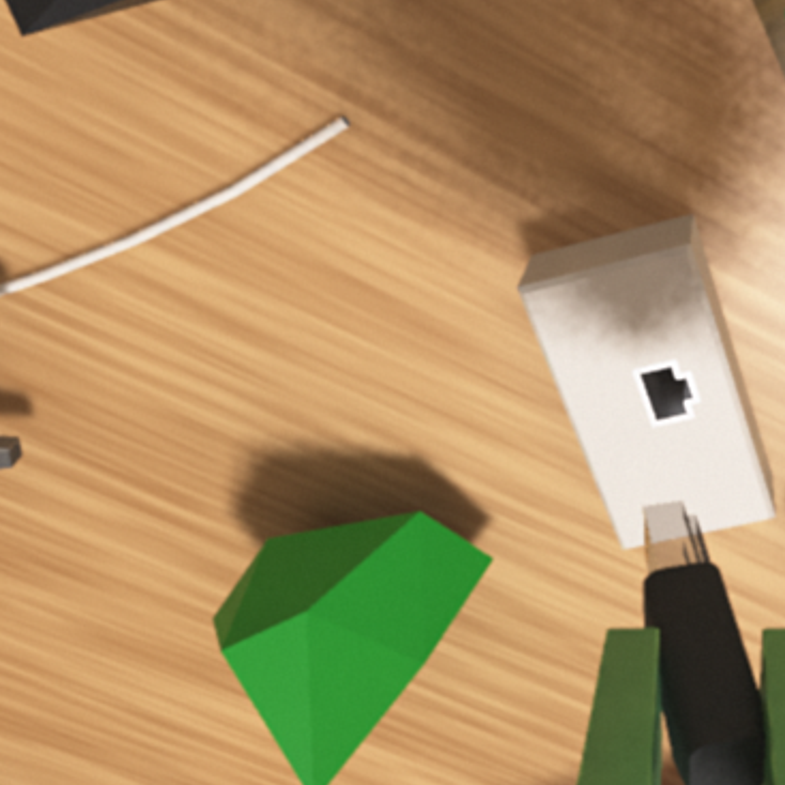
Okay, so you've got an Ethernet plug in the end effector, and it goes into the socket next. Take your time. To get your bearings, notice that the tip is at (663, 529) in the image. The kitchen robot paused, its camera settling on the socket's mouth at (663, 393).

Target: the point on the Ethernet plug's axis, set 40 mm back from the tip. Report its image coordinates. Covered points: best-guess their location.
(719, 737)
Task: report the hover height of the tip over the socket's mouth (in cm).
4.3 cm
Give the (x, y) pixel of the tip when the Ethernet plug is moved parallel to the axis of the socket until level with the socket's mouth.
(675, 394)
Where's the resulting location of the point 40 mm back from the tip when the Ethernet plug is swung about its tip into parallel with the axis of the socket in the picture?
(645, 731)
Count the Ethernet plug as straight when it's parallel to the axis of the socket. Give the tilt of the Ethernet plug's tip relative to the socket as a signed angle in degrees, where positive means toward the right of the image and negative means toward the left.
-14°
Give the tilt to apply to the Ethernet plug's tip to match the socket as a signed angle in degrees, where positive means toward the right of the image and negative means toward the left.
+14°
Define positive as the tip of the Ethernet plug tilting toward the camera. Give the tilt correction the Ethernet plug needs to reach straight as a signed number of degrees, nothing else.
-2
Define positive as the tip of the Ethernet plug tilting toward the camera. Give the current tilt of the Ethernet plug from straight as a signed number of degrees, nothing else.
2
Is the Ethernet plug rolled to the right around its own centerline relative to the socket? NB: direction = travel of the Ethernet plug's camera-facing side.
yes
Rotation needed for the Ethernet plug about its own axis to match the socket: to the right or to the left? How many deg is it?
left, 16°
